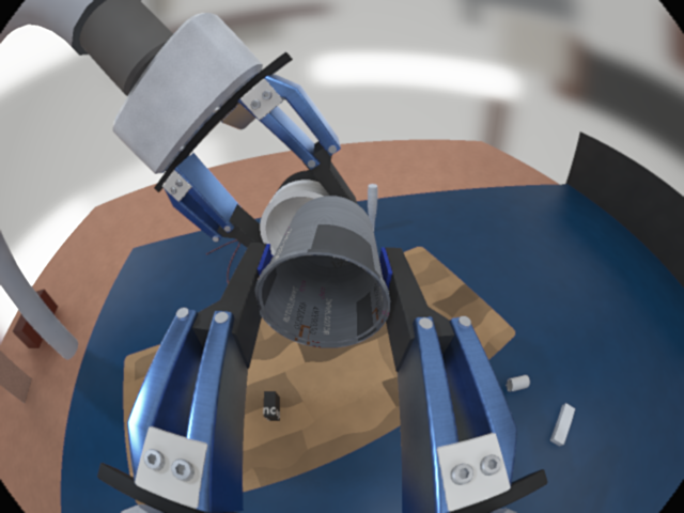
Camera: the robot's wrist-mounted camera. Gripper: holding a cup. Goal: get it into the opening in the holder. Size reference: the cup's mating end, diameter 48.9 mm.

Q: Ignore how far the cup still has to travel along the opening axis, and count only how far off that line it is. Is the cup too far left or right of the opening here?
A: right

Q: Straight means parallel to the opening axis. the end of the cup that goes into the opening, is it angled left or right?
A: right

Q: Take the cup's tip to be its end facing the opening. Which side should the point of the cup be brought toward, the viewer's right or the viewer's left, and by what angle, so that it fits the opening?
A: The viewer's left, 3°

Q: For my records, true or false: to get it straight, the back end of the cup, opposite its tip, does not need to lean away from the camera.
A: True

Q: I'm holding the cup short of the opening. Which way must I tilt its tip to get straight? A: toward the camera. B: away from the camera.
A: B

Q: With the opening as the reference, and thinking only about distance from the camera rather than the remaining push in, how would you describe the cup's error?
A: Closer to the camera than the target
